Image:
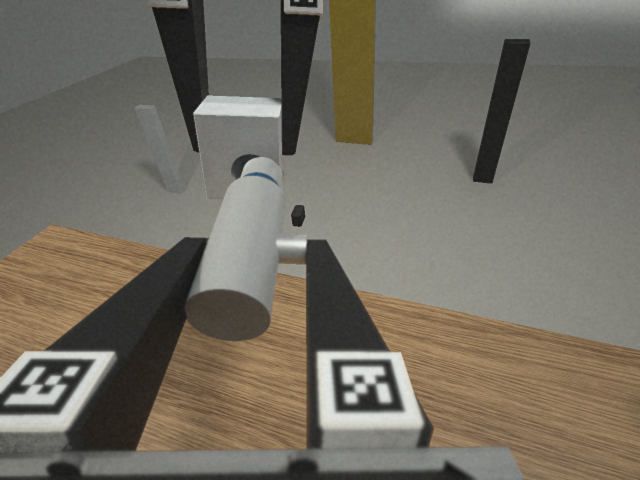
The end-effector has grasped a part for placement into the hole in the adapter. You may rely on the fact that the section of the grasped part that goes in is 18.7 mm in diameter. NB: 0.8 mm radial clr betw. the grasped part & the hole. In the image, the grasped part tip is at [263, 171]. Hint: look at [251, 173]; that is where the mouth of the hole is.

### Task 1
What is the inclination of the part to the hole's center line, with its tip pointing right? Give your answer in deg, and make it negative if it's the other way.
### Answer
1

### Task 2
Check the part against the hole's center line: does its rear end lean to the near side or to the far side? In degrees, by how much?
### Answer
far side, 6°

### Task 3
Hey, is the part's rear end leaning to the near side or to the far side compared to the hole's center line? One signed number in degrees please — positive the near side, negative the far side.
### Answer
-6

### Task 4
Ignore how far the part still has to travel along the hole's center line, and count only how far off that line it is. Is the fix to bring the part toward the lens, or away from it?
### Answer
Away from the lens, 5.9 mm.

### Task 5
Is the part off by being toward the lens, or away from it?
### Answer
Toward the lens, 5.9 mm.

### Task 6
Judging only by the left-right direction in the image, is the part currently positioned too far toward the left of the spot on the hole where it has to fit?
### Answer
No

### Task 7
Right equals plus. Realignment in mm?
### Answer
-5.4 mm

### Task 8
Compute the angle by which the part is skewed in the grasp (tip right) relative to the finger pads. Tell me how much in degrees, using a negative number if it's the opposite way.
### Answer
2

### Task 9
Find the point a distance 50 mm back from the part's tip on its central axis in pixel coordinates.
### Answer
[246, 240]

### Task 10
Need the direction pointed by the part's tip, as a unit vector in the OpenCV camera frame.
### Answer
[0.01, -0.66, 0.75]

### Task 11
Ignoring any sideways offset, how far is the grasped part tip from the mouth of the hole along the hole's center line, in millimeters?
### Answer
6.2 mm

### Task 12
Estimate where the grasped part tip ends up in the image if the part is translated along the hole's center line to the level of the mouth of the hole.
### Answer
[264, 165]
